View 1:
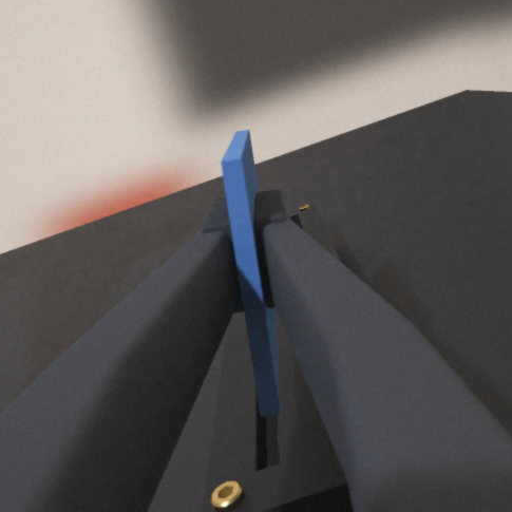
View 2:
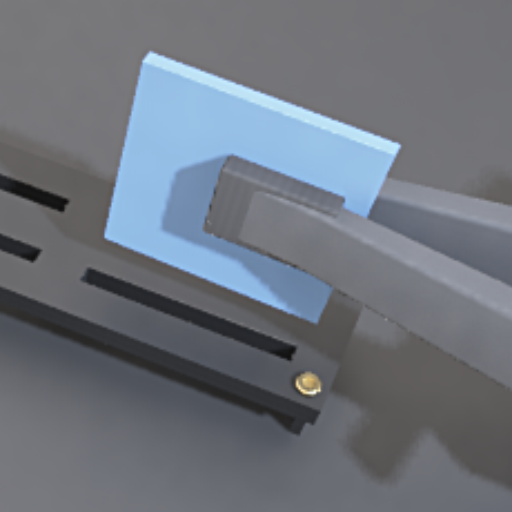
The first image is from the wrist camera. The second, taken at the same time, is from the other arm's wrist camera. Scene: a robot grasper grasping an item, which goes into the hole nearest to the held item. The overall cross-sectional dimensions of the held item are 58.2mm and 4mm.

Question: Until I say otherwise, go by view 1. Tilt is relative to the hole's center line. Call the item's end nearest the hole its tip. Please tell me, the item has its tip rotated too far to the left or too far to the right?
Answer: Too far to the left.

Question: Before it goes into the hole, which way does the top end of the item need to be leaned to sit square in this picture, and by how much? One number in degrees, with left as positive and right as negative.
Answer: 10.9°

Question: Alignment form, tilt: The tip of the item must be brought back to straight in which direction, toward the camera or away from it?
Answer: The tip must be brought back 3.0° toward the camera.

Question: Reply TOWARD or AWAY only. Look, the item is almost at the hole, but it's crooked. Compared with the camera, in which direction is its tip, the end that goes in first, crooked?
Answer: AWAY

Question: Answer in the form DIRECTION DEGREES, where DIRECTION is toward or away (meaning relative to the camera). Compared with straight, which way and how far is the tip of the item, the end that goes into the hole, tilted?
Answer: away 3.0

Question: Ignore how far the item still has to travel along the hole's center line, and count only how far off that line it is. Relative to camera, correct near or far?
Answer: Far

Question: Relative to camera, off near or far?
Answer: Near

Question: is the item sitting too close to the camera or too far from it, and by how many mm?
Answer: too close to the camera, 3.5 mm

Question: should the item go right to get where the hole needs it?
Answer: no
